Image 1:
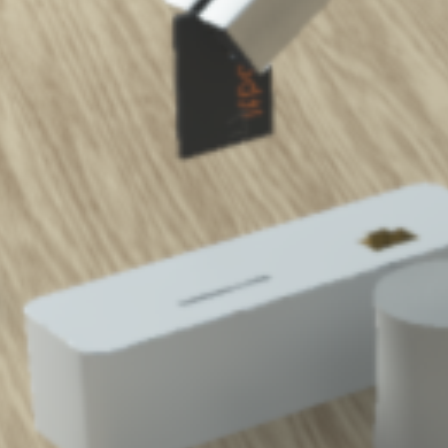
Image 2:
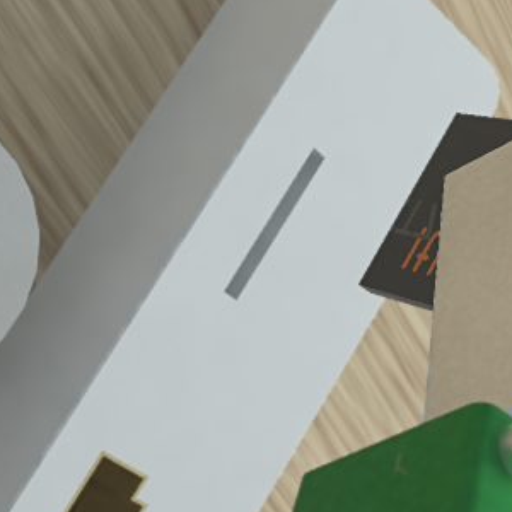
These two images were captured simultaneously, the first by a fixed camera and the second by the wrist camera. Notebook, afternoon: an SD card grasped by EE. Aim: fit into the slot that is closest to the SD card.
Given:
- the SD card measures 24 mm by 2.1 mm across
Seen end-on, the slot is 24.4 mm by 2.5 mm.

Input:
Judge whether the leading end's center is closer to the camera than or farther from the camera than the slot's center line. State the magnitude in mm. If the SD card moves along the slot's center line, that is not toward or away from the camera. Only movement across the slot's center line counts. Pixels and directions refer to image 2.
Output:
closer, 6 mm
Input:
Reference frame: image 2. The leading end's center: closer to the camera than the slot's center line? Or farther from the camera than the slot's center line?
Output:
closer
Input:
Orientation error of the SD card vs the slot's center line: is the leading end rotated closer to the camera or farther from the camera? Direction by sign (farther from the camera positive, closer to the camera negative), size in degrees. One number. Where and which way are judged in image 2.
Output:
1
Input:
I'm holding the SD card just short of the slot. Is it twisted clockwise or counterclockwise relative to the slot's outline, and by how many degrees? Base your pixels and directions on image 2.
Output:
Counterclockwise, 2 degrees.
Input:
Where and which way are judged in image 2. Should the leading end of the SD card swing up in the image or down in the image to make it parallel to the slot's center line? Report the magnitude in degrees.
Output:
down, 1°
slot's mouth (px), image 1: (224, 290)
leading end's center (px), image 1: (226, 146)
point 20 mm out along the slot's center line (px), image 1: (220, 209)
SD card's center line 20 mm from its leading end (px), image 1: (223, 58)
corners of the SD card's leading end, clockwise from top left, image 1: (177, 158), (268, 132), (273, 135), (182, 161)
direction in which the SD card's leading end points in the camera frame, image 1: [0.02, 0.85, 0.52]
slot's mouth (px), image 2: (275, 223)
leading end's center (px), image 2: (412, 201)
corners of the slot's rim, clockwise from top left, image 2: (313, 147), (325, 157), (236, 300), (223, 291)
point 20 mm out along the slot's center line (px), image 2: (357, 241)
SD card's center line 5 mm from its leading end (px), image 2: (438, 206)
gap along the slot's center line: 38 mm
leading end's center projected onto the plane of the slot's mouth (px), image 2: (244, 171)
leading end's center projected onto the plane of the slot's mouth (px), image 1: (233, 307)
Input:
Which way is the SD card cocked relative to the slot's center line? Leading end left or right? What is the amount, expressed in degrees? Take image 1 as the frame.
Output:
left, 1°
